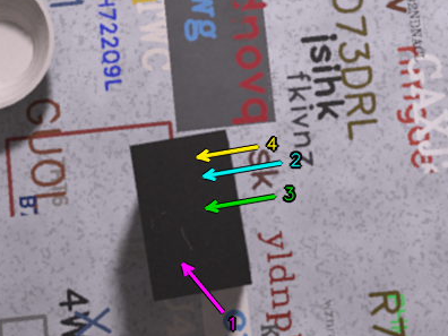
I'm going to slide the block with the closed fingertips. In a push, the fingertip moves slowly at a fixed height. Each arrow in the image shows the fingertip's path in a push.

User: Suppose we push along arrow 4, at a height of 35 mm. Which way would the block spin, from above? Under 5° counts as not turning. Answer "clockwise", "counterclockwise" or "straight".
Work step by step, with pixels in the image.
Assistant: The push goes from [256, 147] to [198, 157].
In the image, it goes mostly left.
The center of mass is at [196, 211].
The push's line passes above the center of mass.
Pushing left, above the center of mass, turns it counterclockwise.
Answer: counterclockwise
